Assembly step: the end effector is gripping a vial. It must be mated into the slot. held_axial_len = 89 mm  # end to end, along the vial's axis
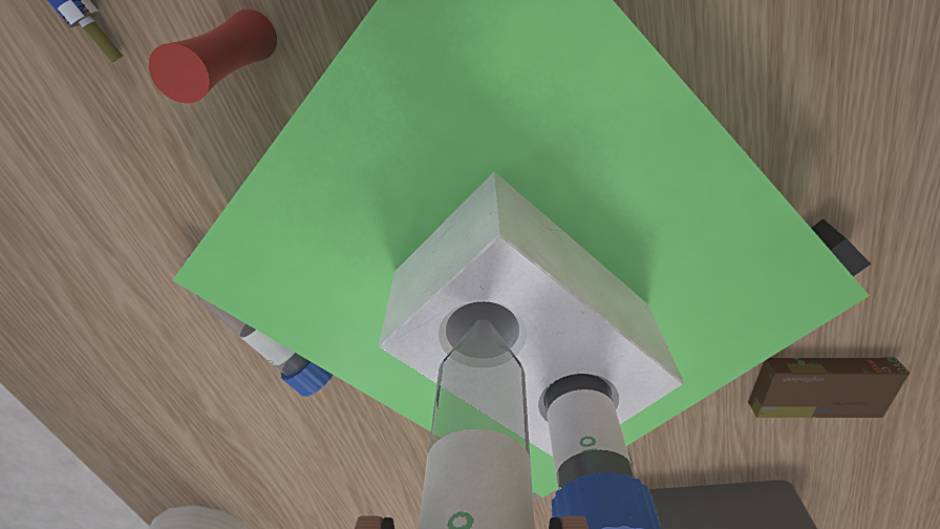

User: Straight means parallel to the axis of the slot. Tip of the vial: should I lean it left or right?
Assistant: Left.
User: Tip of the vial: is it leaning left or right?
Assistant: Right.
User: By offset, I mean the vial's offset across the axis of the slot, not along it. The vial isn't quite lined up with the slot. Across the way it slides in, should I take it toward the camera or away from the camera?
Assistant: away
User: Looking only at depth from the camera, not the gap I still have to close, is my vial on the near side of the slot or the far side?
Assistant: It's on the near side.
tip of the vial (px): (482, 327)
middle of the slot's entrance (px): (482, 335)
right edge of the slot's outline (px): (519, 334)
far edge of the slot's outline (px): (483, 363)
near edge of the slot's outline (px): (481, 305)
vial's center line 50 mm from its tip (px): (477, 490)
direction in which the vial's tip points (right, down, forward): [0.04, -0.54, 0.84]
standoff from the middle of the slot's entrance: 6.2 mm
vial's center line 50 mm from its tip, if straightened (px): (487, 490)
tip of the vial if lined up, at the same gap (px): (483, 349)
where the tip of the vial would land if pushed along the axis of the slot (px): (482, 313)
